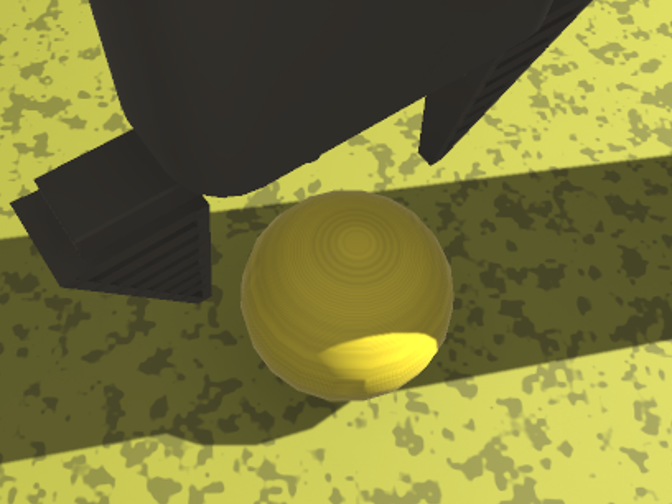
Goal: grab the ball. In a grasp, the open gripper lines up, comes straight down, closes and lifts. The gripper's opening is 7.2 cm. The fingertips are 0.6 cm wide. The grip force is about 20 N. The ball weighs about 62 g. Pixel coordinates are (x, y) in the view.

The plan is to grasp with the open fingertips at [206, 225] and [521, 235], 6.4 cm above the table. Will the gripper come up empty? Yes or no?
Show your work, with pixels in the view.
Way in: clear.
Between the pads: nothing. They close 0.6 cm short of it.
Answer: Yes
